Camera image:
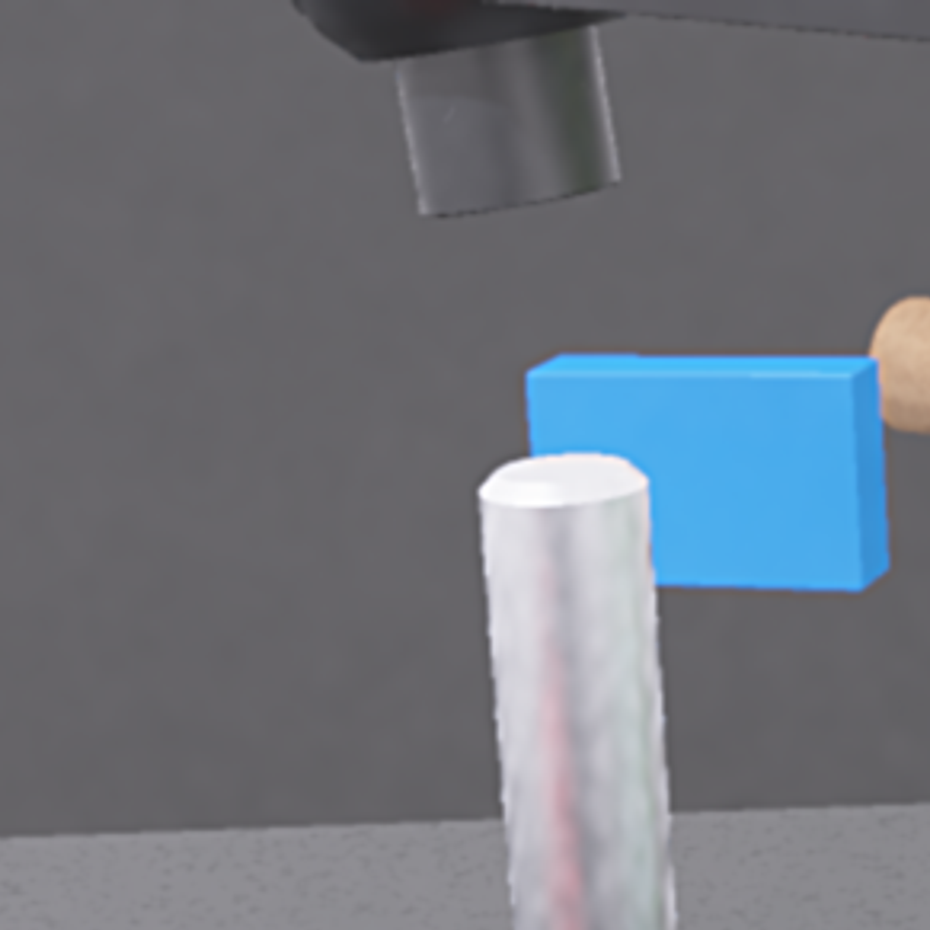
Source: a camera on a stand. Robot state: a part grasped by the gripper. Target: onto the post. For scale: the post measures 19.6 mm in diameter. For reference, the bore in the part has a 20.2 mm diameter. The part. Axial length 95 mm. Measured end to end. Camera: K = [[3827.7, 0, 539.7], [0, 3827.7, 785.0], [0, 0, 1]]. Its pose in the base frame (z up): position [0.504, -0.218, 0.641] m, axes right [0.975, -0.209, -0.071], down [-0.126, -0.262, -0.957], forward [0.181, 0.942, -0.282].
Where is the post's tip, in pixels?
(562, 469)
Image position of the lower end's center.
(520, 198)
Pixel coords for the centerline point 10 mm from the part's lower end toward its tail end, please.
(506, 113)
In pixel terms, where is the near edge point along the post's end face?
(563, 483)
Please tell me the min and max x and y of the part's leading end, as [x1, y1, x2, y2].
[421, 180, 619, 217]
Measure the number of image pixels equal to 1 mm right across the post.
8.5
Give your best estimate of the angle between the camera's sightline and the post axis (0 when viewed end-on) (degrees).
78
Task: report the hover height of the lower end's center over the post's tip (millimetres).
30.5
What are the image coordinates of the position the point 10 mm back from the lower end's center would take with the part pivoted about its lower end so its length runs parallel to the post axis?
(514, 112)
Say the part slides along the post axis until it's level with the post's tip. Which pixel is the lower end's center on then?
(539, 453)
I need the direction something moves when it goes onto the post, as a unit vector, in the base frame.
[0.00, 0.00, -1.00]
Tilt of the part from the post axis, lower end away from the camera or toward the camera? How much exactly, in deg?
3 deg toward
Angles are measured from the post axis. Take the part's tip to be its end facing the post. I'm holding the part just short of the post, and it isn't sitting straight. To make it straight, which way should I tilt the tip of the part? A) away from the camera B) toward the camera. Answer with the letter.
A
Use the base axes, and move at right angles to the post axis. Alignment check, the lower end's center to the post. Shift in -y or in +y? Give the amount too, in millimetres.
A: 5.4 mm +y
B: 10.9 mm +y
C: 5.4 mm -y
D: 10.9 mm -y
D
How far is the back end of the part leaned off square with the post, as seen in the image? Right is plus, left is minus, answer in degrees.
-6°
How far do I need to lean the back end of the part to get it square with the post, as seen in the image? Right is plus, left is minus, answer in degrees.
6°
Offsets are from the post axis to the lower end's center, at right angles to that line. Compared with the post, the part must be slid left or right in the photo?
Right
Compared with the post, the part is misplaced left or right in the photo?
Left
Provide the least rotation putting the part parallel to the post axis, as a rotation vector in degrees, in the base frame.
[4, 5, 0]
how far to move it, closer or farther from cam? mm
closer, 10.6 mm
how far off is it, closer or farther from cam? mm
farther, 10.6 mm
